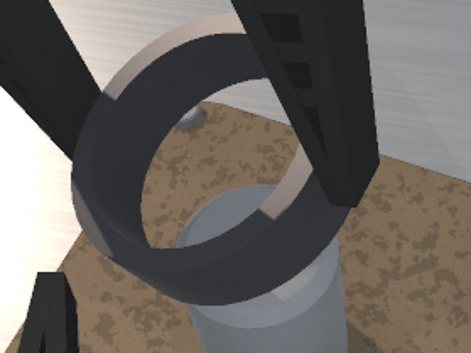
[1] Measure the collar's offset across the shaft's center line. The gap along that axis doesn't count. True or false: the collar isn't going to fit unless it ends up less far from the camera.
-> True
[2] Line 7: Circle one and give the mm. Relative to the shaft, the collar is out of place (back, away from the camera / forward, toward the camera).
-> Back, away from the camera, 4.2 mm
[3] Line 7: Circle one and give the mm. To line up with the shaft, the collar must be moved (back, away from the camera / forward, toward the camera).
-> Forward, toward the camera, 4.2 mm
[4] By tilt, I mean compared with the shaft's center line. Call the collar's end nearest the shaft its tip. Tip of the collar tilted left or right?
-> Right
